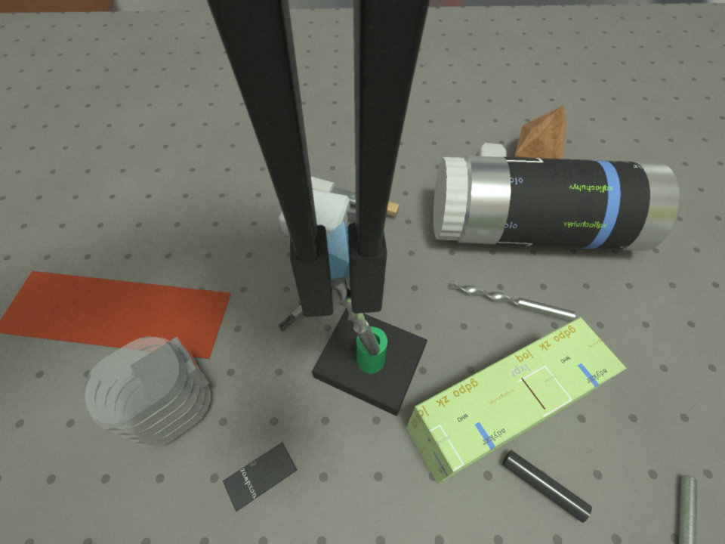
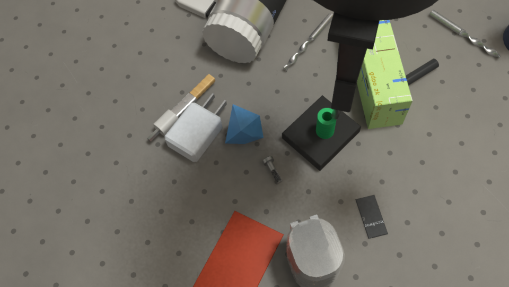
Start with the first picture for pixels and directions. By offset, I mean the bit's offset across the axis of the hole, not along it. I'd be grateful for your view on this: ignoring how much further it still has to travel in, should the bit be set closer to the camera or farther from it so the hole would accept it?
farther

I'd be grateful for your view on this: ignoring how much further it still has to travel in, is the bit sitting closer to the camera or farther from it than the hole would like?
closer

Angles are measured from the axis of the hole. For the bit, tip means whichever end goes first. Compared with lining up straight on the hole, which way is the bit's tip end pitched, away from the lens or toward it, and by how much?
Away from the lens, 6°

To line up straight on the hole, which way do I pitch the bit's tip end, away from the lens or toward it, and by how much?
Toward the lens, 6°

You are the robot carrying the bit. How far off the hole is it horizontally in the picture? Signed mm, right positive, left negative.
+1 mm

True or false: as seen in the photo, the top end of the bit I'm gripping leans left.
True

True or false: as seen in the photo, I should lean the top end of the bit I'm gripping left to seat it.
False
